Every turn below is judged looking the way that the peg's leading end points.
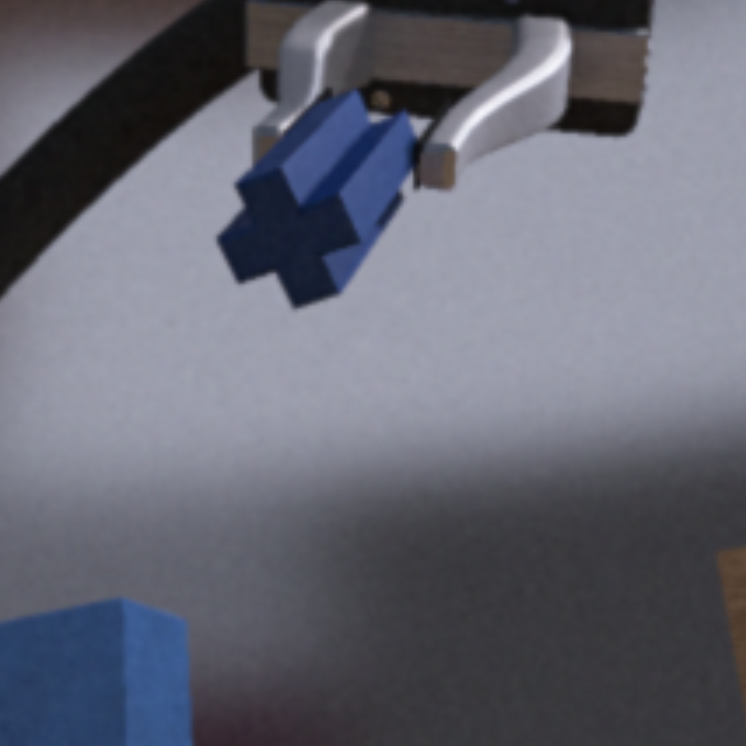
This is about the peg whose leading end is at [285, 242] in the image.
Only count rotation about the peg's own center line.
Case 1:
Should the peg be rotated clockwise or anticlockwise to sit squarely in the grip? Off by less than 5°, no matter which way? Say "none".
anticlockwise
